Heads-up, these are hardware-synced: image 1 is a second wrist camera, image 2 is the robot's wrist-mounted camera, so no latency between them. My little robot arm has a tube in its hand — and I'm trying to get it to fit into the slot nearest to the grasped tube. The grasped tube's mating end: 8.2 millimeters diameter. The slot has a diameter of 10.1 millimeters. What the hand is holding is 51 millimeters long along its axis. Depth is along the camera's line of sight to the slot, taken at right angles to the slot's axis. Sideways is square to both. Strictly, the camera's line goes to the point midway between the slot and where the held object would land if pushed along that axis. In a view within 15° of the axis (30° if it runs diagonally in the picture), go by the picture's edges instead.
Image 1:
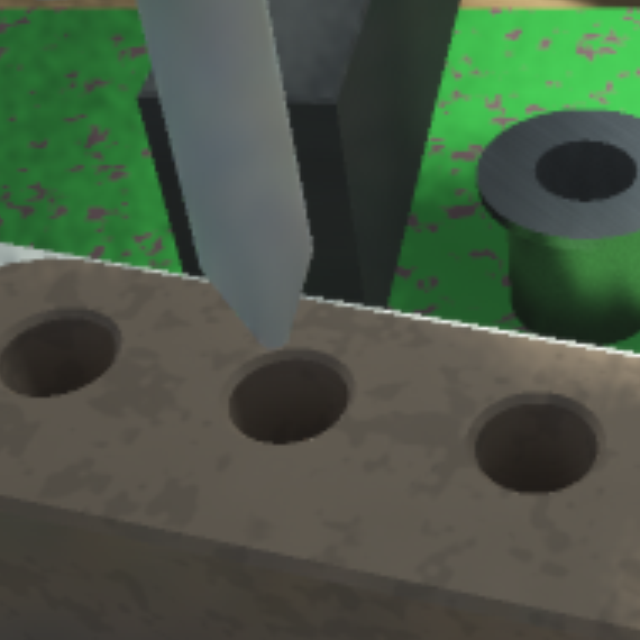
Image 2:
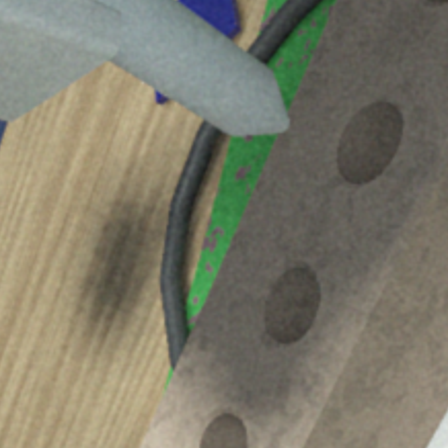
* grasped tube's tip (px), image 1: (274, 341)
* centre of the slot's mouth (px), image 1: (287, 394)
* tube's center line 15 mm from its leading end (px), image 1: (236, 161)
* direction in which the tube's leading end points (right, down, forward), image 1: [0.05, 0.82, 0.57]
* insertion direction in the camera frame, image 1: [0.00, 0.70, 0.71]
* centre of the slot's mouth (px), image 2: (364, 141)
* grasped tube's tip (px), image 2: (282, 124)
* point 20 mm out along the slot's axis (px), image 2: (243, 83)
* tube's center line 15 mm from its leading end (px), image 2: (204, 72)
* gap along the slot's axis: 9.8 mm
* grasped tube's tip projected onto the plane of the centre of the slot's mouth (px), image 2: (338, 150)
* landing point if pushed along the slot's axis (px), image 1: (293, 429)

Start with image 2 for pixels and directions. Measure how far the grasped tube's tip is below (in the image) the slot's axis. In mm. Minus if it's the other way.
2.2

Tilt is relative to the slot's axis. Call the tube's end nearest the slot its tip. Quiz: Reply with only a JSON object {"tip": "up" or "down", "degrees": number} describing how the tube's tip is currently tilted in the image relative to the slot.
{"tip": "down", "degrees": 6}

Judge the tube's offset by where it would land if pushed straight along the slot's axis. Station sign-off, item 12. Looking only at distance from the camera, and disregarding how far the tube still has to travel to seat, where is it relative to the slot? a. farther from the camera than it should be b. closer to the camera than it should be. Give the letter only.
a

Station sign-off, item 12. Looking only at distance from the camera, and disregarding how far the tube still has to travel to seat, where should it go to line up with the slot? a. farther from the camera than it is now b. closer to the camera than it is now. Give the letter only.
b

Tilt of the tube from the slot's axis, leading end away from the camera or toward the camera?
away

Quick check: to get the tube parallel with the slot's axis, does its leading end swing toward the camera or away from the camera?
toward

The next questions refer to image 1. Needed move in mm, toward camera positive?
-4.2 mm

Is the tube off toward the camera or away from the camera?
toward the camera

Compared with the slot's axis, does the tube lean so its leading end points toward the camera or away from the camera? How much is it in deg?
11° toward
